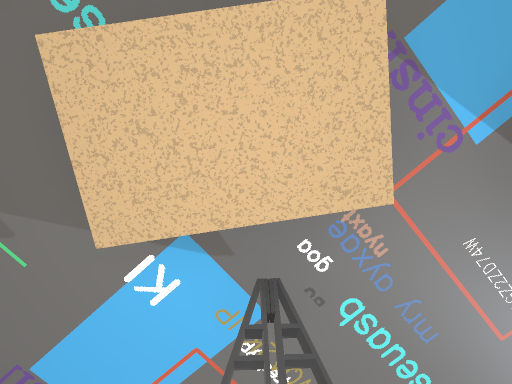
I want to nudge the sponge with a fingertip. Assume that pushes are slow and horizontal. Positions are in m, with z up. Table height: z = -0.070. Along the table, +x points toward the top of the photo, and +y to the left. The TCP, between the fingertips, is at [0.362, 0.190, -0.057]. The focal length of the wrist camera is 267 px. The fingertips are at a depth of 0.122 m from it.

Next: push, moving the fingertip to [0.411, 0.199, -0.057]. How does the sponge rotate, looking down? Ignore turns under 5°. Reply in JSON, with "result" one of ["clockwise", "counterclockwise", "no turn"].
{"result": "no turn"}

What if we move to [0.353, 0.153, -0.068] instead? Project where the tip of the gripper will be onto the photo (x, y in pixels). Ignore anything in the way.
[337, 286]

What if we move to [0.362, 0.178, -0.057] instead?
[294, 283]

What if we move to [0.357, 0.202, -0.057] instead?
[240, 294]

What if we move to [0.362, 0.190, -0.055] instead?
[268, 286]
